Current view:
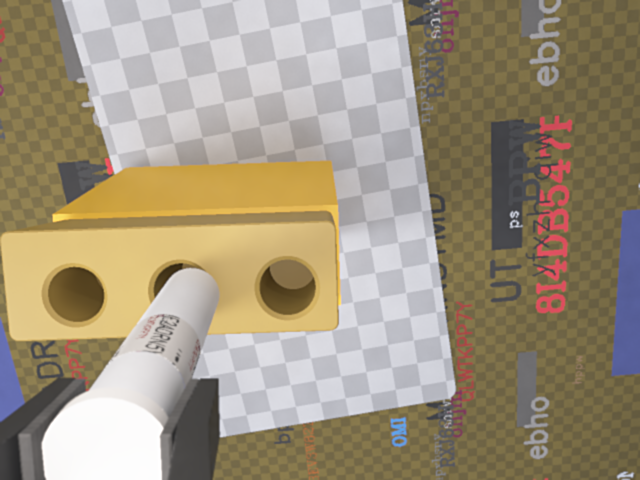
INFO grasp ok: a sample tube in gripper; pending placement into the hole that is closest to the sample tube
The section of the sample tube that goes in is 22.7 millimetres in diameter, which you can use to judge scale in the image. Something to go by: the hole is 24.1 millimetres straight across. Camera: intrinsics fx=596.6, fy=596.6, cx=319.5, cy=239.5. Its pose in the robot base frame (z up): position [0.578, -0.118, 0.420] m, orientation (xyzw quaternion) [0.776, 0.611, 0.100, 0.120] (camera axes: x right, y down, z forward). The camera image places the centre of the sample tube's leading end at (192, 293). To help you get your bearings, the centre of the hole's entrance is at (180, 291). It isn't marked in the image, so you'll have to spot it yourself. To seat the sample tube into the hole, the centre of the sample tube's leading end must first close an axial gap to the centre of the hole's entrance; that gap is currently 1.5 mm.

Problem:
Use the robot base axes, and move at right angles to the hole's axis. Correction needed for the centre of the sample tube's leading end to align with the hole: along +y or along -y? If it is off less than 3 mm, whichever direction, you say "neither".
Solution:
-y
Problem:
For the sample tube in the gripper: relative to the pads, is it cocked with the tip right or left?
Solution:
Left
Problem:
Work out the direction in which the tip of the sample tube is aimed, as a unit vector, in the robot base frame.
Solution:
[0.11, -0.08, -0.99]
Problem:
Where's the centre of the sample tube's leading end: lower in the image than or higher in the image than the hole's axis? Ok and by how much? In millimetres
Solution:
0.5 mm lower
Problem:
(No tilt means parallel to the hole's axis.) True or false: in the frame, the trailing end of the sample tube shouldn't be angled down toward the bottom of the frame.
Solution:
True
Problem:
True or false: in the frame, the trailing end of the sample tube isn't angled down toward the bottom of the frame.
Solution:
False
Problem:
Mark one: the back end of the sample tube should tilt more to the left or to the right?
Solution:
left
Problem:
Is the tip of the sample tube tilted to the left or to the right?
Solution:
The tip is tilted to the left.
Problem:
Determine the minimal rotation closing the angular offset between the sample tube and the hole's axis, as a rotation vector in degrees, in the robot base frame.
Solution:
[3, -5, 1]
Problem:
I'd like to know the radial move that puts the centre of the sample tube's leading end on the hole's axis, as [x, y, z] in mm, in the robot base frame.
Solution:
[-1.7, -4.9, -0.1]
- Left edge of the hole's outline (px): (152, 291)
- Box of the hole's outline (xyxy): [152, 263, 209, 319]
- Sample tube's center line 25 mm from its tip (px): (182, 312)
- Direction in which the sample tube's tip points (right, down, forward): [-0.07, -0.19, 0.98]
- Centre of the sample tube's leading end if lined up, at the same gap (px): (180, 292)
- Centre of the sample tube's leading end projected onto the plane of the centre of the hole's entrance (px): (193, 293)
